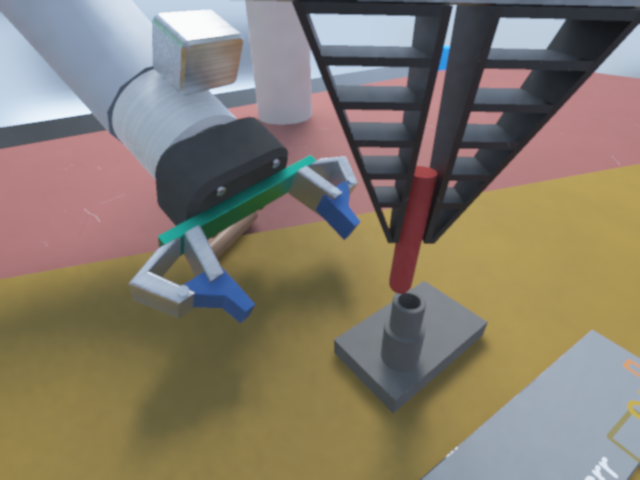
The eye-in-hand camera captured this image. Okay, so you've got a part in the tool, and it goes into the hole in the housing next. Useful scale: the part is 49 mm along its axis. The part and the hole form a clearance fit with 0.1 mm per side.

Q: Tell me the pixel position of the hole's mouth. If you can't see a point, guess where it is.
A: (409, 301)

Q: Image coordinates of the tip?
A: (398, 290)

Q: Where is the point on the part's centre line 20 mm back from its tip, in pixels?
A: (407, 249)

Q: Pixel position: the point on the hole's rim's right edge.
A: (421, 303)

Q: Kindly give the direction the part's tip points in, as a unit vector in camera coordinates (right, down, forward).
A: [-0.02, 0.82, 0.58]

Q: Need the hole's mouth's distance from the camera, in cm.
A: 14.3 cm

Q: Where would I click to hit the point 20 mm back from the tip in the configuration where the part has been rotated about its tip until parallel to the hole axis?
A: (404, 249)

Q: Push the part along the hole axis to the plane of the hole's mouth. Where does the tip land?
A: (397, 298)

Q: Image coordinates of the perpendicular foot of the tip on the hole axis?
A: (410, 293)

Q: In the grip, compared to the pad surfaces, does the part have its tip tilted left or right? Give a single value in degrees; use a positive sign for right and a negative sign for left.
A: 0

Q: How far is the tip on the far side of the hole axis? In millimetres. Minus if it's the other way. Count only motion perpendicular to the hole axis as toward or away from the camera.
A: 0.2

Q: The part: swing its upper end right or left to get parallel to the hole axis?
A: Left
